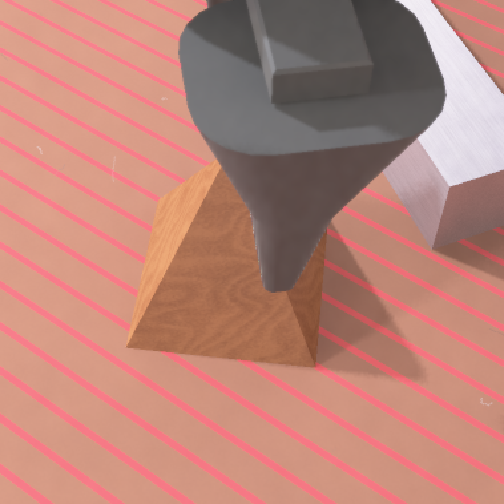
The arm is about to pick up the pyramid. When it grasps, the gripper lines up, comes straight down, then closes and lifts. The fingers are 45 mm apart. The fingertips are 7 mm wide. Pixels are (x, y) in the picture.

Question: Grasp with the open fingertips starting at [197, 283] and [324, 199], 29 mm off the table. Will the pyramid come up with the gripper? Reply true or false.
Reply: false
